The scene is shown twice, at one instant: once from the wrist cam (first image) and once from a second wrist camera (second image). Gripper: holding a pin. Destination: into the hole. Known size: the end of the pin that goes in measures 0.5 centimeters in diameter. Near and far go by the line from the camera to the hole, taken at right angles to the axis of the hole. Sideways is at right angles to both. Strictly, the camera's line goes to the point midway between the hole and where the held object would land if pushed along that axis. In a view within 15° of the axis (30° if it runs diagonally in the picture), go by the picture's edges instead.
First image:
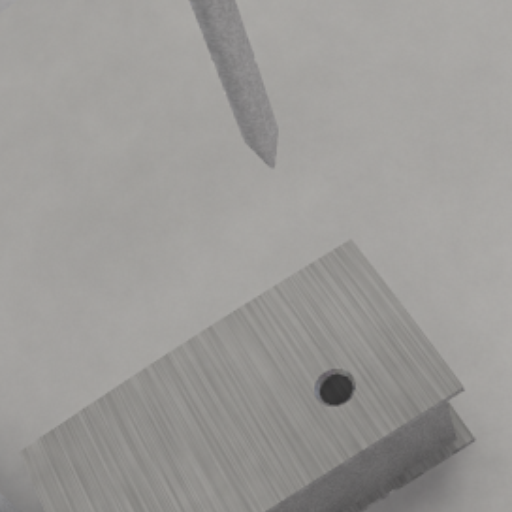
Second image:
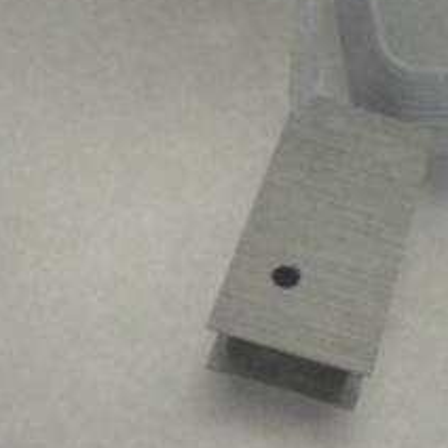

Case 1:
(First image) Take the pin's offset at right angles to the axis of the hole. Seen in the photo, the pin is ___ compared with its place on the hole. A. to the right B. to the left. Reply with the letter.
A

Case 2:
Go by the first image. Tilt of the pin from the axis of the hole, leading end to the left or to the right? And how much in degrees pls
Left, 2.8°

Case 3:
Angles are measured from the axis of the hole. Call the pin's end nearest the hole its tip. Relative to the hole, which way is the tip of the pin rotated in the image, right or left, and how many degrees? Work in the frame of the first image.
Left, 2.8 degrees
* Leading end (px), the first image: (272, 166)
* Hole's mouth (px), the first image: (334, 387)
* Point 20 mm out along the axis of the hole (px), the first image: (311, 340)
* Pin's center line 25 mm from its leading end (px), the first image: (227, 40)
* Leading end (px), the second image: (298, 119)
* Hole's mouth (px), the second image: (285, 275)
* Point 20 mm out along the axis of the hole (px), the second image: (293, 235)
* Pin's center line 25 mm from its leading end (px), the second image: (309, 20)
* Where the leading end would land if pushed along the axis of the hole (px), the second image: (270, 290)
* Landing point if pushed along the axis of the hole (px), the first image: (365, 380)

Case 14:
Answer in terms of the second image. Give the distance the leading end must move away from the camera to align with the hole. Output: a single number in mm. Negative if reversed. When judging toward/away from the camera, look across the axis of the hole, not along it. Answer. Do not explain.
5.5

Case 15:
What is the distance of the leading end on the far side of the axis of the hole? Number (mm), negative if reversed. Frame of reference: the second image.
-5.5
